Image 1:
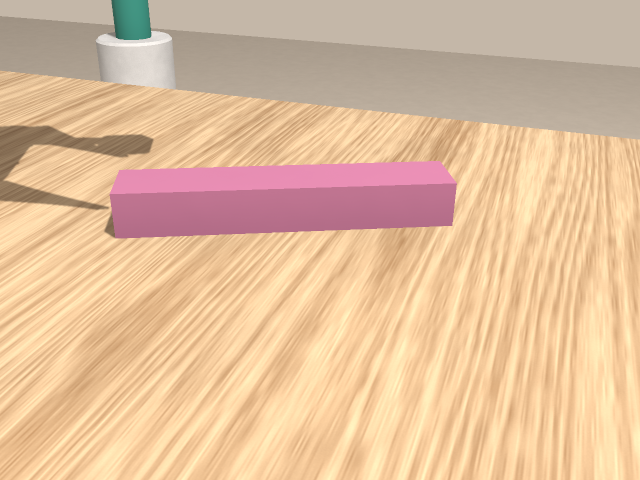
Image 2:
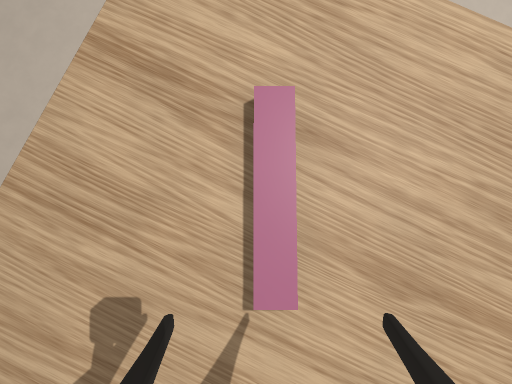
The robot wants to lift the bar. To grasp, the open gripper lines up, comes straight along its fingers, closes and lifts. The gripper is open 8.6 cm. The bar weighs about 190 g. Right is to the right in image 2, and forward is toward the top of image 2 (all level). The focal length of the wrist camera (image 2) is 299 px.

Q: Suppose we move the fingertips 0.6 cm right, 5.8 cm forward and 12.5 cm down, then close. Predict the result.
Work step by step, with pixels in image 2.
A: Open fingertips: [223, 200] and [324, 200]
Their height above the table: 3.9 cm
Way in: clear.
Between the pads: nothing. They close 1.1 cm short of it.
Answer: The fingers miss it, and close on air.
